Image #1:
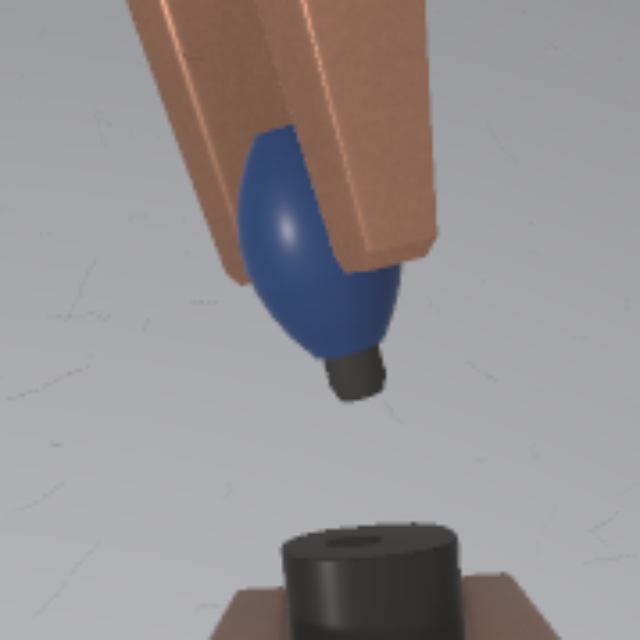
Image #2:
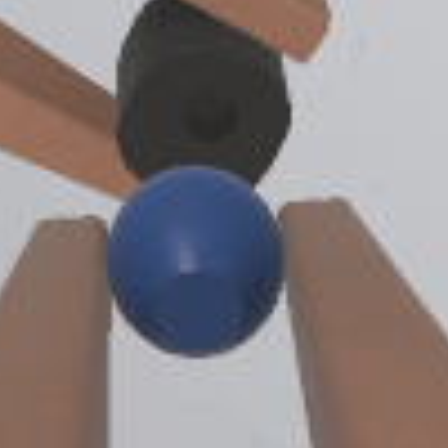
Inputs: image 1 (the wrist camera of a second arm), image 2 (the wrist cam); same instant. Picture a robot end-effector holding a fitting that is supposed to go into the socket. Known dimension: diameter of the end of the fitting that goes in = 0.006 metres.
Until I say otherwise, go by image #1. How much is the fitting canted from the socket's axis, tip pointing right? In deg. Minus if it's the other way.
11

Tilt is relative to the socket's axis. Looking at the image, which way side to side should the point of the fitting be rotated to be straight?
Left

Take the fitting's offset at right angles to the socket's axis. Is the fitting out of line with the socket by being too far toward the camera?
Yes

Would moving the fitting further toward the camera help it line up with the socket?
No

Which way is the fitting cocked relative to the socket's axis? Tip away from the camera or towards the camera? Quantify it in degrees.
7° away

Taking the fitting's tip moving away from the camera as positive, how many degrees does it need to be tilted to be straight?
-7°

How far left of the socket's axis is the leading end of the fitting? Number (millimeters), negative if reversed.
-2.2

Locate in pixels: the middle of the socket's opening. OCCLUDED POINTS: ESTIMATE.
(353, 541)

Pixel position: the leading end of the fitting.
(362, 394)

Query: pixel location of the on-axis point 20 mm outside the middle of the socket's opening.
(338, 355)

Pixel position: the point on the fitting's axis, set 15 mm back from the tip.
(324, 256)

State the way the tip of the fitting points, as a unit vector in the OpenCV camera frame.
[0.24, 0.92, 0.30]

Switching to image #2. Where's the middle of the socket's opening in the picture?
(210, 116)

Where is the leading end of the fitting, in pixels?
(191, 200)

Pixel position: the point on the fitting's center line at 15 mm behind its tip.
(194, 252)

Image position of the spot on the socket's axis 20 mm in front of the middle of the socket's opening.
(220, 214)

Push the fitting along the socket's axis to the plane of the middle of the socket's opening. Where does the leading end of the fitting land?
(185, 124)

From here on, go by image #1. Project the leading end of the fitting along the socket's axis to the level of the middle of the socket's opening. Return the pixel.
(374, 543)
